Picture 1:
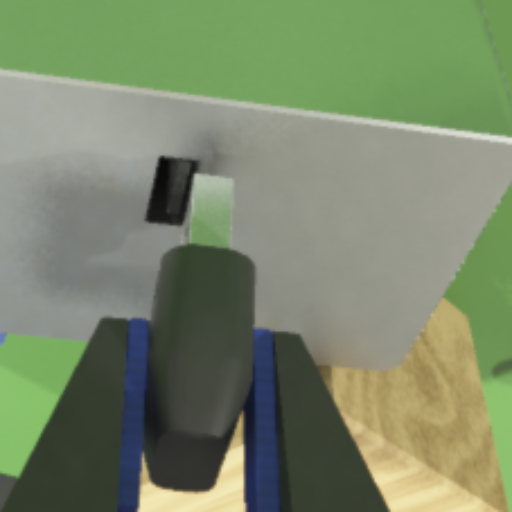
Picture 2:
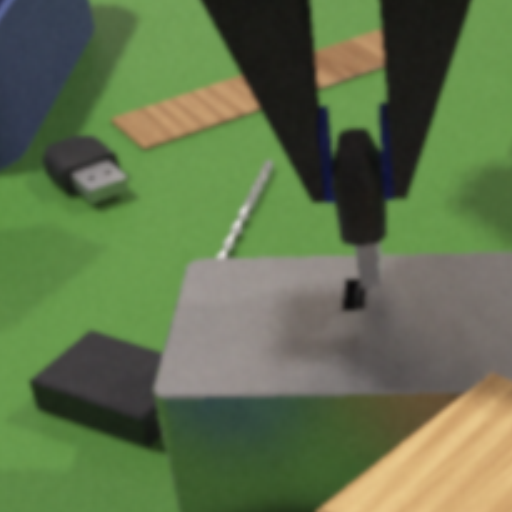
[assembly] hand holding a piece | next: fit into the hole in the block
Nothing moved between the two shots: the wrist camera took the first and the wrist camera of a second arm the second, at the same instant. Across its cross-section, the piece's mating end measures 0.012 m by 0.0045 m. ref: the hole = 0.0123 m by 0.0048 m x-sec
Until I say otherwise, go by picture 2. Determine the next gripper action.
Tilt the piece's tail end 3.2° to the right, pivoting on its tip. Turn it 2.2° clockwise, as seen from its tail end. Shift the piece 4.1 mm to the left and 2.1 mm nearer to the camera. Then slide it straight in.

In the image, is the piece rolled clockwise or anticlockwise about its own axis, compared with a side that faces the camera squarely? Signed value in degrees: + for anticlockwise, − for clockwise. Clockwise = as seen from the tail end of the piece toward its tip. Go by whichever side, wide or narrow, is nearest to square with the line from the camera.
-5.6
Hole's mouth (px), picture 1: (171, 192)
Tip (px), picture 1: (207, 208)
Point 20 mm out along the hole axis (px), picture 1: (165, 338)
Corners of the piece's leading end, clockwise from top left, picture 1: (194, 171), (234, 177), (218, 243), (181, 238)
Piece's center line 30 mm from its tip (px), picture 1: (188, 456)
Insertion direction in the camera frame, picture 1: [0.00, -0.70, 0.71]
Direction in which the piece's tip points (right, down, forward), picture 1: [0.06, -0.69, 0.72]
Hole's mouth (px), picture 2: (354, 294)
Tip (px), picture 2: (371, 272)
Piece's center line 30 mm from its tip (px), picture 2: (353, 145)
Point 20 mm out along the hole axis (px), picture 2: (347, 212)
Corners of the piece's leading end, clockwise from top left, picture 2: (361, 257), (382, 256), (381, 286), (360, 288)
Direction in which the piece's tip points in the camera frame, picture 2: [0.11, 0.74, 0.67]
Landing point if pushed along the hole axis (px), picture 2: (372, 287)
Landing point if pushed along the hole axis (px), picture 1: (207, 182)

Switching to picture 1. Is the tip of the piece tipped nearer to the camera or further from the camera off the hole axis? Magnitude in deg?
Further, 0.5°
